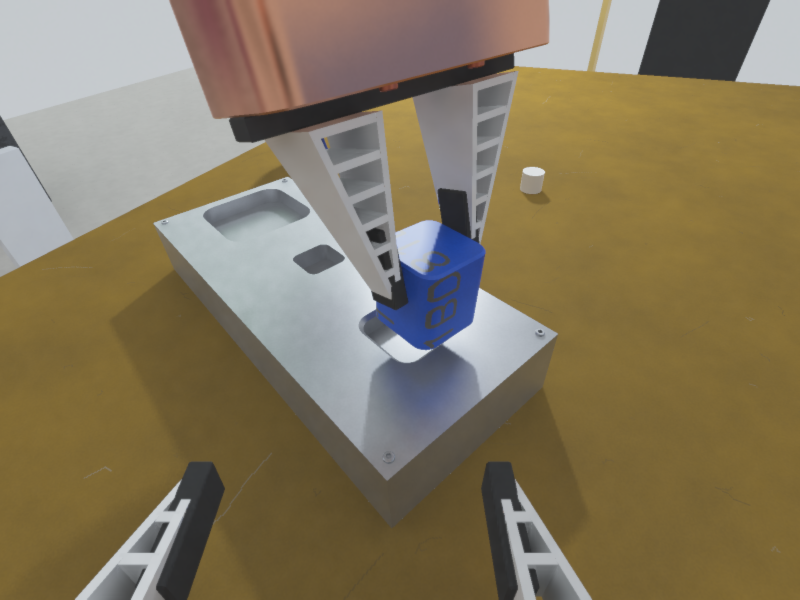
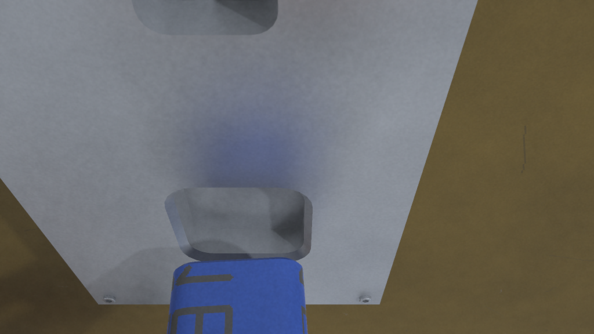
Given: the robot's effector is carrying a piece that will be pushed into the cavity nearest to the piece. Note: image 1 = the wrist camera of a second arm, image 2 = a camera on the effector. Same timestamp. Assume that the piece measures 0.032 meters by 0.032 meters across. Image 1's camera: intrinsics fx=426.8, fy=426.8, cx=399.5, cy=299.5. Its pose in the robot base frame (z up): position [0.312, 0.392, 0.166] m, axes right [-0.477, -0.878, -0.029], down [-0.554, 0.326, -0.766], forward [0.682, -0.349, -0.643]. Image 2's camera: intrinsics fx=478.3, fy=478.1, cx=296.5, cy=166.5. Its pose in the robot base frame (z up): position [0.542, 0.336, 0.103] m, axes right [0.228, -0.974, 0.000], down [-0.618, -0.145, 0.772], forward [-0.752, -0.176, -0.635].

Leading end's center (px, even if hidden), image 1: (424, 317)
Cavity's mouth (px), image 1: (408, 324)
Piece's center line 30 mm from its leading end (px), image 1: (429, 255)
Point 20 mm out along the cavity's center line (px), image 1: (407, 289)
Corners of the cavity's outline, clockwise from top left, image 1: (357, 323), (410, 292), (461, 325), (406, 364)
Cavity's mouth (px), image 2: (242, 229)
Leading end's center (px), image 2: (242, 285)
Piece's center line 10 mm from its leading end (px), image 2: (241, 322)
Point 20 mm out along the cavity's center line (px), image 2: (236, 301)
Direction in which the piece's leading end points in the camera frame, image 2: [-0.06, -0.78, 0.62]
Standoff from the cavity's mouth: 11.3 mm
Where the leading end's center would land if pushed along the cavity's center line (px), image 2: (245, 248)
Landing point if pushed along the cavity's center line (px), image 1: (424, 336)
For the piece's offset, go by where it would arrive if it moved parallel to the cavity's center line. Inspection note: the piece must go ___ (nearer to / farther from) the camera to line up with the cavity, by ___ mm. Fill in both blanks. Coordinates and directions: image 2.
Nearer to, 10.0 mm
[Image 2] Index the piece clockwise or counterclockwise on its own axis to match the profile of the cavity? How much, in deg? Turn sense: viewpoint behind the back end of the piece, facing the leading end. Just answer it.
0°
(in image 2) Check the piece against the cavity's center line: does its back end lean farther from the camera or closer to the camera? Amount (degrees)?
Farther, 1°
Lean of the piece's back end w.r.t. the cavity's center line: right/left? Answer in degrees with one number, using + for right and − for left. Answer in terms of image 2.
3
